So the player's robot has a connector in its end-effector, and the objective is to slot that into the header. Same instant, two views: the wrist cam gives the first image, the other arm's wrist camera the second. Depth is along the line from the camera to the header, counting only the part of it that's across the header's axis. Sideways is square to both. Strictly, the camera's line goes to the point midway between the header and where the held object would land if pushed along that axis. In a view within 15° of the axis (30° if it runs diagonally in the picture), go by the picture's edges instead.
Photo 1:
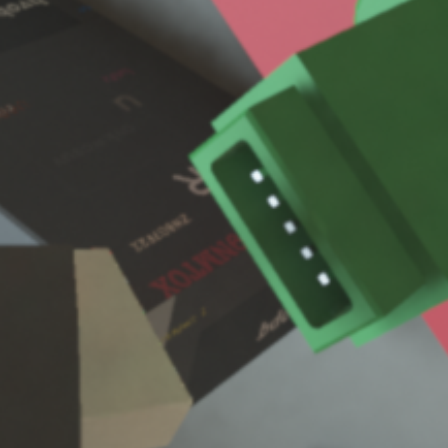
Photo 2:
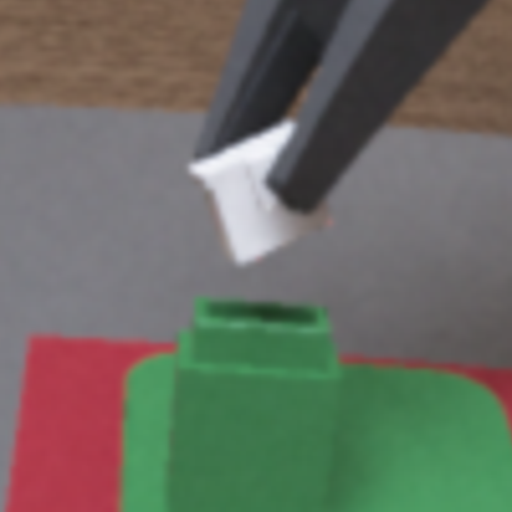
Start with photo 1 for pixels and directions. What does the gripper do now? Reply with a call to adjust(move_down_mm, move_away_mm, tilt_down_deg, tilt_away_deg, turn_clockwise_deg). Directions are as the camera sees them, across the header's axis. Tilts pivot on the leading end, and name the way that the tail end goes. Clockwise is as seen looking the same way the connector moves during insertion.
adjust(-1.0, -5.1, 22, 1, 23)
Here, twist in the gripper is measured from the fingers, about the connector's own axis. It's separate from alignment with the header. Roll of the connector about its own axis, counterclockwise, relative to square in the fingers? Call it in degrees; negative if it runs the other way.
-22
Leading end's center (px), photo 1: (138, 342)
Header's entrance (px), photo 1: (279, 234)
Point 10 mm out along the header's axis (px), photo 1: (199, 286)
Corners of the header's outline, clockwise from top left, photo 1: (207, 165), (244, 135), (356, 308), (313, 332)
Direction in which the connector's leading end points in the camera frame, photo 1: [0.79, 0.08, 0.60]
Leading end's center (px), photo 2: (279, 240)
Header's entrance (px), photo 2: (262, 313)
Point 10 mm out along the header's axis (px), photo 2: (268, 250)
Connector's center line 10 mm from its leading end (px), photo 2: (259, 176)
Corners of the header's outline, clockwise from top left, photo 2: (206, 301), (316, 309), (319, 325), (207, 317)
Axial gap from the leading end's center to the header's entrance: 14 mm
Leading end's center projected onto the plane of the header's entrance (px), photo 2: (270, 328)
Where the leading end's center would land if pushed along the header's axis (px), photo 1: (250, 267)
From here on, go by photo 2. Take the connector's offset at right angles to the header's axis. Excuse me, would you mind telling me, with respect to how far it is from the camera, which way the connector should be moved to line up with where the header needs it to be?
Farther from the camera
